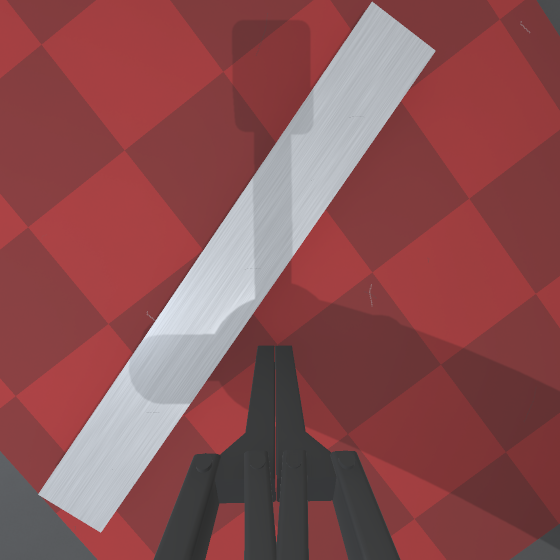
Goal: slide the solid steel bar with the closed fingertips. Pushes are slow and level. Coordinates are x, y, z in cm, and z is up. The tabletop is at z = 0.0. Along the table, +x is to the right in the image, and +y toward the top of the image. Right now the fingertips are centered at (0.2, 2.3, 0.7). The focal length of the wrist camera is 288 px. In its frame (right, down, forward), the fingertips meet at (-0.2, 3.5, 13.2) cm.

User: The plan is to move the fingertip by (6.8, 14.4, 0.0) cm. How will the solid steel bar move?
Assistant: It slides along with almost no turn.

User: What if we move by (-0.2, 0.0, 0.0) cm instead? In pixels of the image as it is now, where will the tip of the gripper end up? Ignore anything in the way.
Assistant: (269, 356)

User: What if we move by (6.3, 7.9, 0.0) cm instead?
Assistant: (417, 181)
